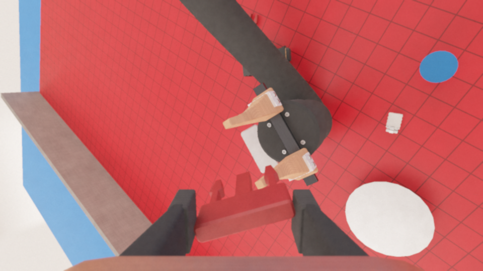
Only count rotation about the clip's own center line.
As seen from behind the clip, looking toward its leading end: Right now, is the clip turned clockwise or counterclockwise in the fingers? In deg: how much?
Counterclockwise, 17 deg

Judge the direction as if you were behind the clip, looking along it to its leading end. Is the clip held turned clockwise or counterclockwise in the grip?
Counterclockwise

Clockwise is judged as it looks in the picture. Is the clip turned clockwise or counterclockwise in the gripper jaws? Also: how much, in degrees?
Counterclockwise, 17 deg

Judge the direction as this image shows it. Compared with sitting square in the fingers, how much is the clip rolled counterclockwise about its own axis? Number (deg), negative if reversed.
17
